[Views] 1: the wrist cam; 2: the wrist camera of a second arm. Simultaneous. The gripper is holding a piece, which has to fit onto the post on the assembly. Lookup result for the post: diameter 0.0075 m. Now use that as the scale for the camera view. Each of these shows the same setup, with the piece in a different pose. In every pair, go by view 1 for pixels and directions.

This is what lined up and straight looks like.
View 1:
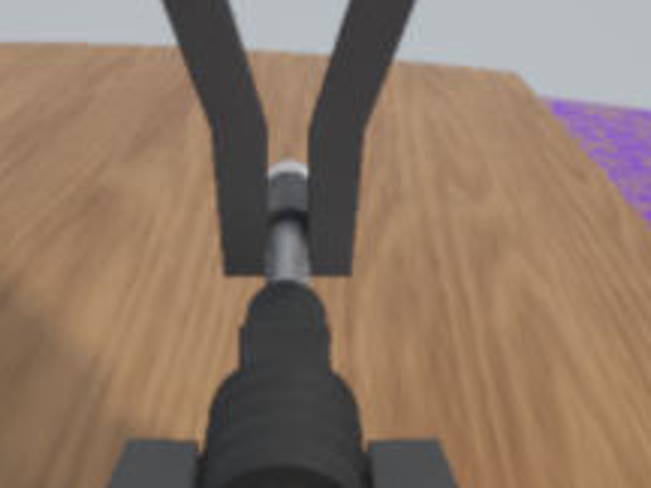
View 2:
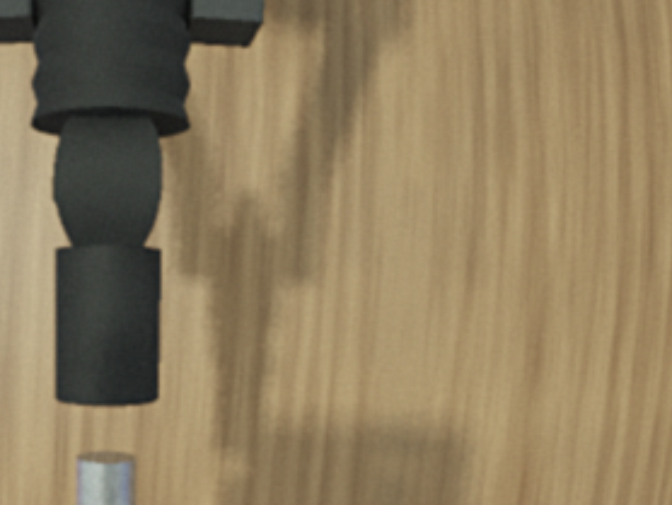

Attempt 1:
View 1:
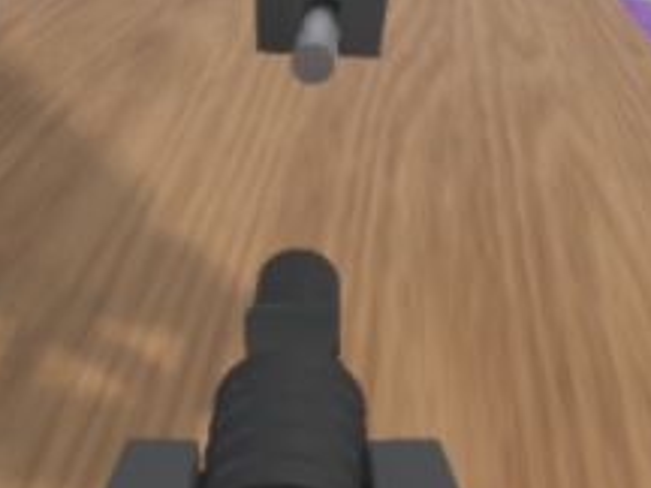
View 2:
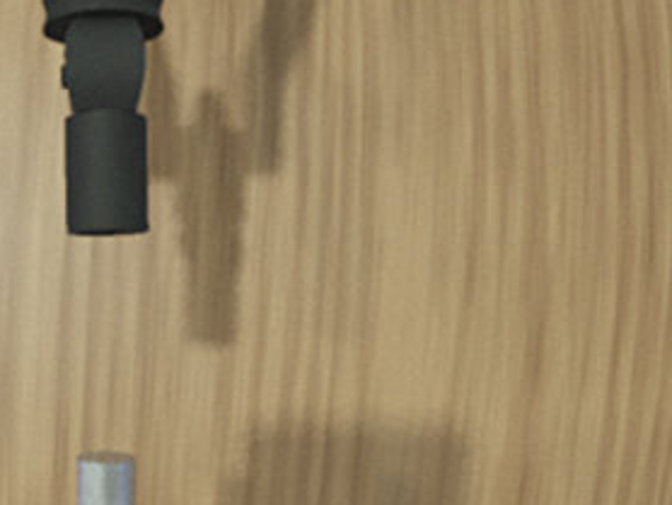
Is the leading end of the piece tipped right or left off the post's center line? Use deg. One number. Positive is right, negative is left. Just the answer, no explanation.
-2

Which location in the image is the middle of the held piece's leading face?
(298, 284)

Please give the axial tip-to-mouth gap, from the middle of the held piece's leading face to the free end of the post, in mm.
29

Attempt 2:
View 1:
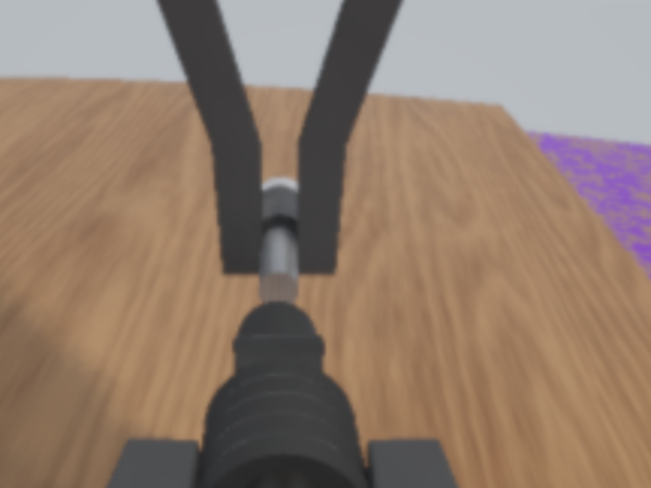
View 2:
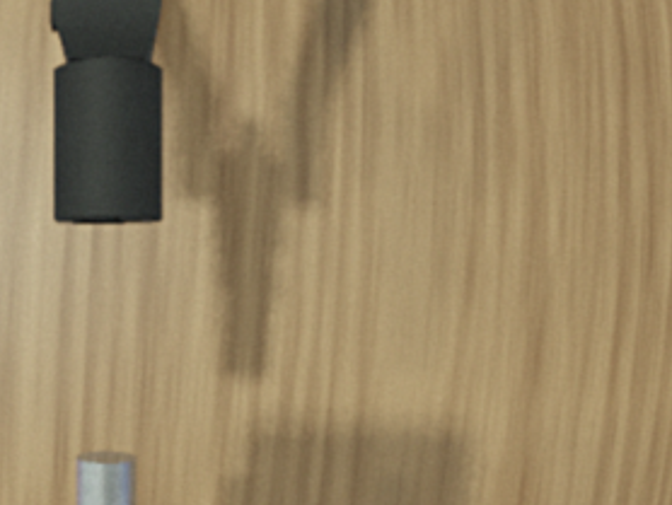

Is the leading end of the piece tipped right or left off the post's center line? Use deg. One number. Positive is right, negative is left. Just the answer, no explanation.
-1

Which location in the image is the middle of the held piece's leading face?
(276, 339)

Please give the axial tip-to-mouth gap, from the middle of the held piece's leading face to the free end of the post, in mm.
28

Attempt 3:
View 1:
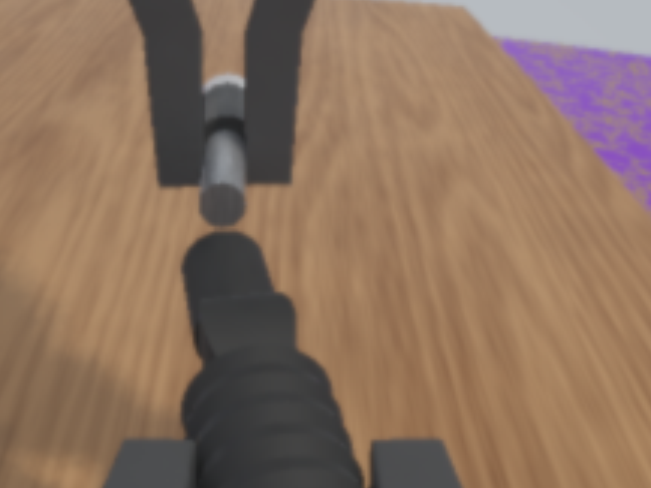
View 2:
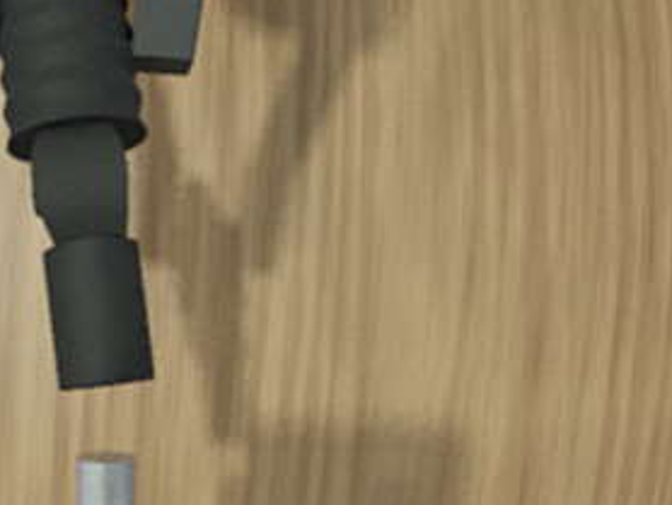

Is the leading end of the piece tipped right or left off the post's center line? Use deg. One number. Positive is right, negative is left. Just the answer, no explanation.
-8

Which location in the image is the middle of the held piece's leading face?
(222, 265)

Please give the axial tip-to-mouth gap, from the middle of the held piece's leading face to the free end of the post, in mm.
8
